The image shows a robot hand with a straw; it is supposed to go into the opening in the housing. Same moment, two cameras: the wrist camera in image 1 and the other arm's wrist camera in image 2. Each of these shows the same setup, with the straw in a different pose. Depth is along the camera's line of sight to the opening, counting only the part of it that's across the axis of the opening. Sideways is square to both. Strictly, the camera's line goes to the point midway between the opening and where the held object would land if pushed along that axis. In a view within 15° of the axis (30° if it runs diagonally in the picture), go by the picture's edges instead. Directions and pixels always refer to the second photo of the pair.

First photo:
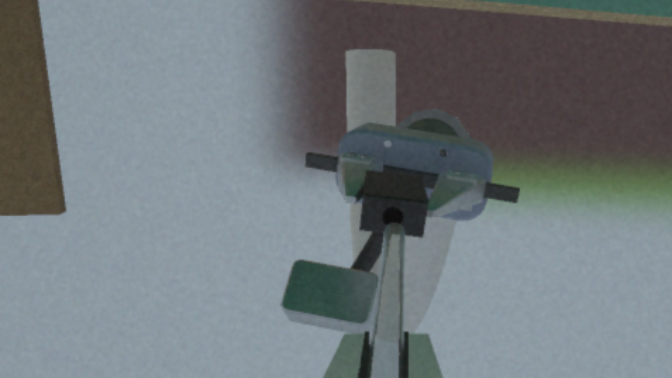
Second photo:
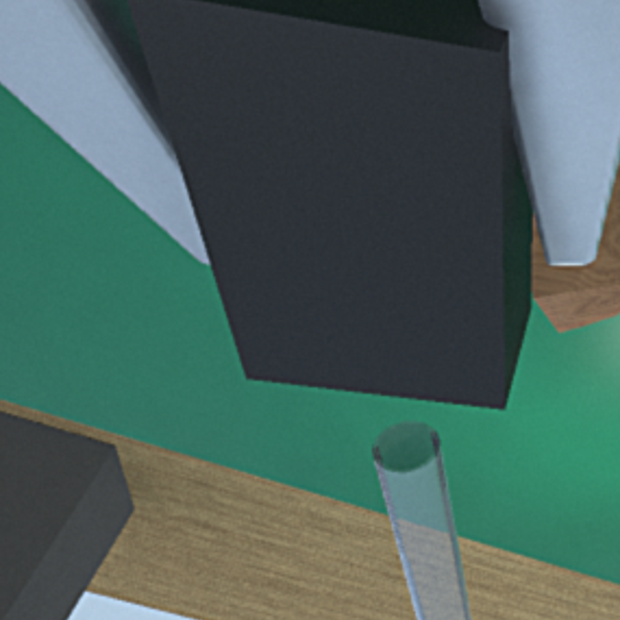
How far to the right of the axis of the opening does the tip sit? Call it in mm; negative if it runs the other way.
-1

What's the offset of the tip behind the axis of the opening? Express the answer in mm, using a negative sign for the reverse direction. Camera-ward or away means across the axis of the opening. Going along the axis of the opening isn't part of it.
-1
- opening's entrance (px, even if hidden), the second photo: (402,349)

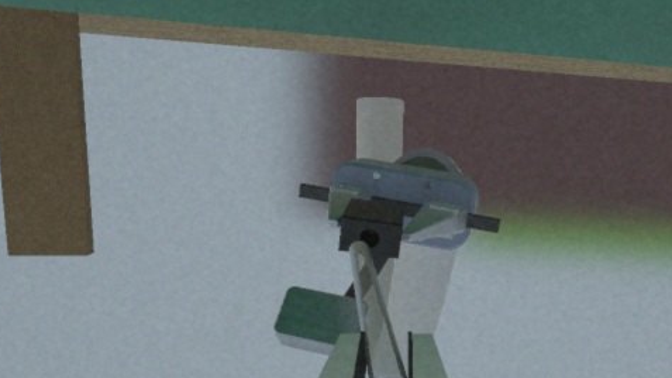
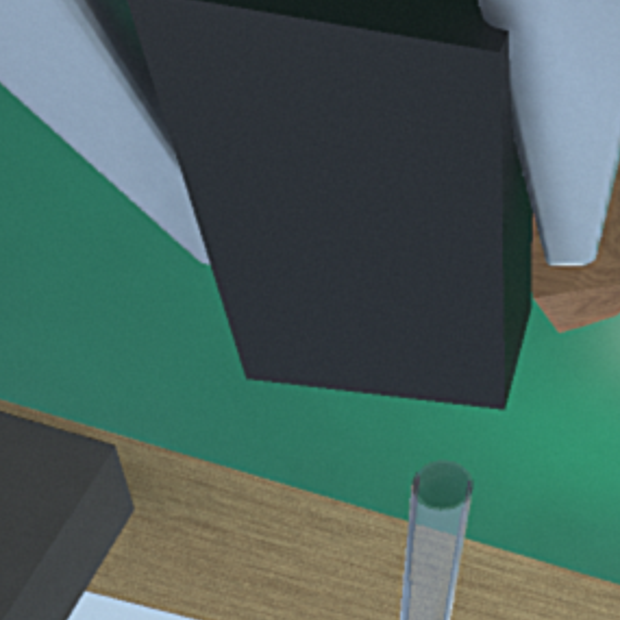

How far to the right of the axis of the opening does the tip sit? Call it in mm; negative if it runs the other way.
3

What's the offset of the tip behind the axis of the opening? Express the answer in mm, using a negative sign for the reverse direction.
1
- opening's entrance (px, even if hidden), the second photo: (402,349)

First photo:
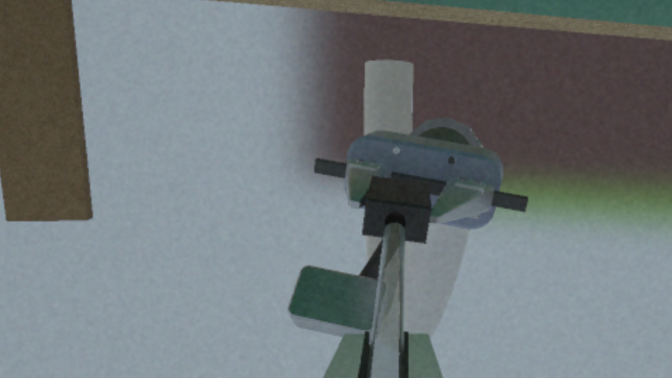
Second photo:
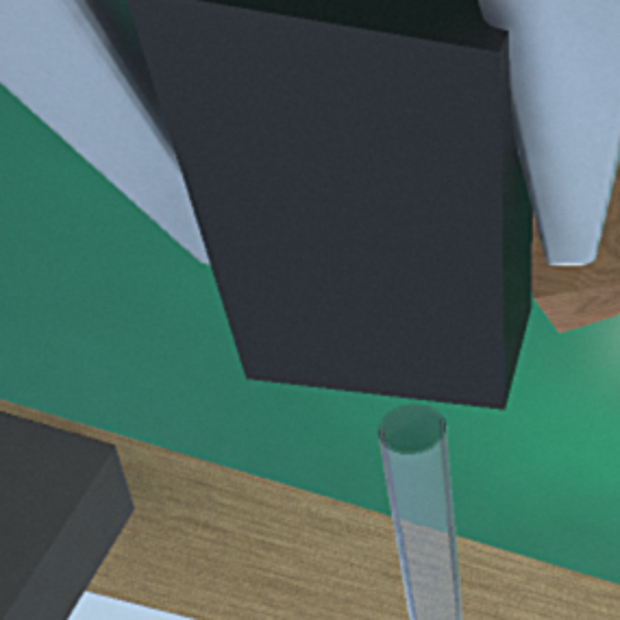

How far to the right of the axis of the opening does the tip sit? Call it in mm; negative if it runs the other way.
0

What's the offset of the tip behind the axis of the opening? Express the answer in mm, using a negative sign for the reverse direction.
0
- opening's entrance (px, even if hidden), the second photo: (402,349)

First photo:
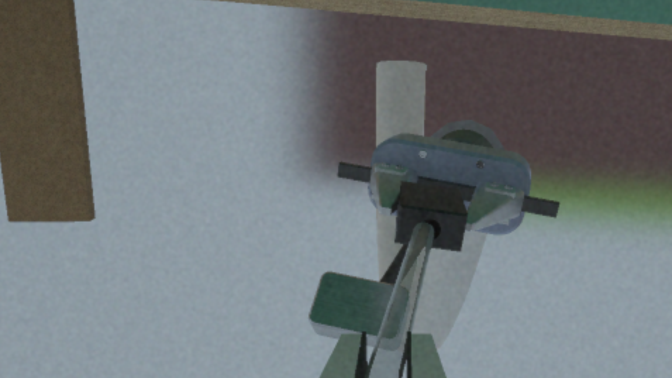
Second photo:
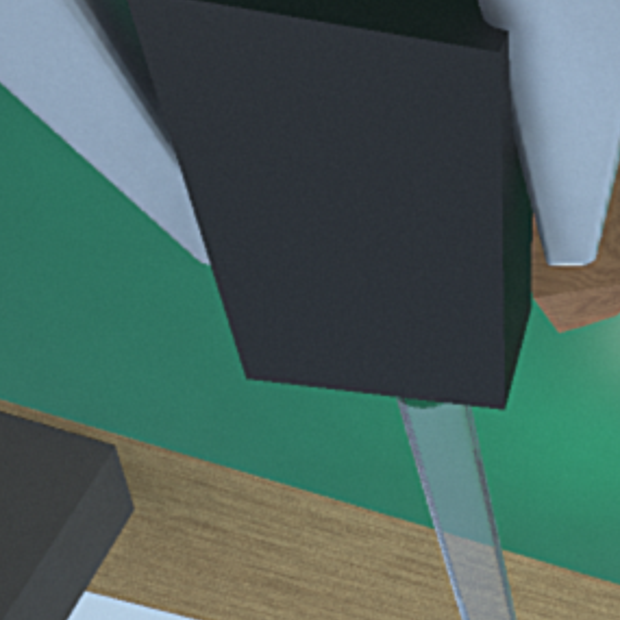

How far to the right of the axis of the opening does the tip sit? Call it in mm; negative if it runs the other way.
3
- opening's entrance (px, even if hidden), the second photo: (402,349)
